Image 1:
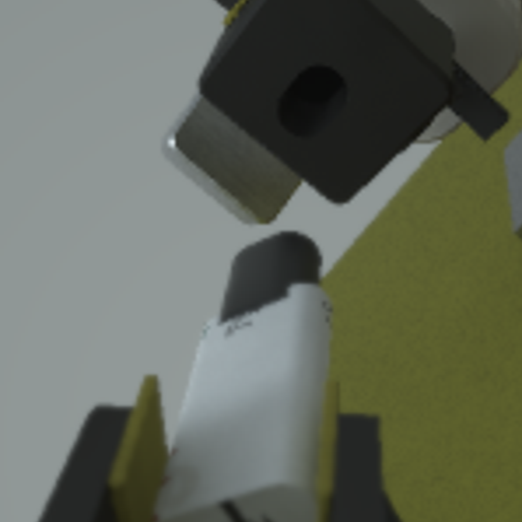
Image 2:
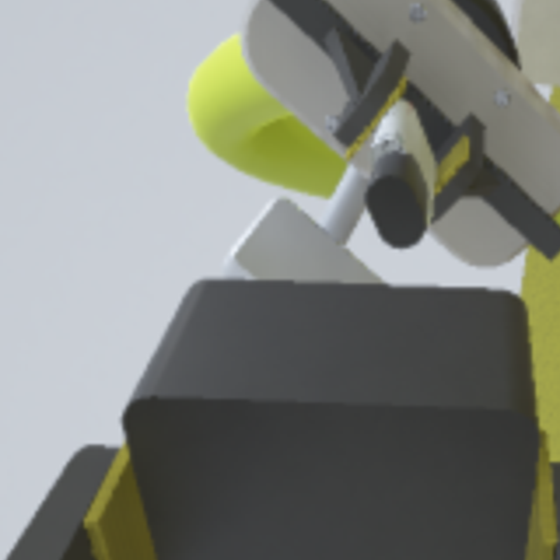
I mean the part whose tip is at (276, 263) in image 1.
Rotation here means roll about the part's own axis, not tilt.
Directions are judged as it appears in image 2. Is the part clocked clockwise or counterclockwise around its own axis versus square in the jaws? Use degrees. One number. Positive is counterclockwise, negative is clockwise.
-26
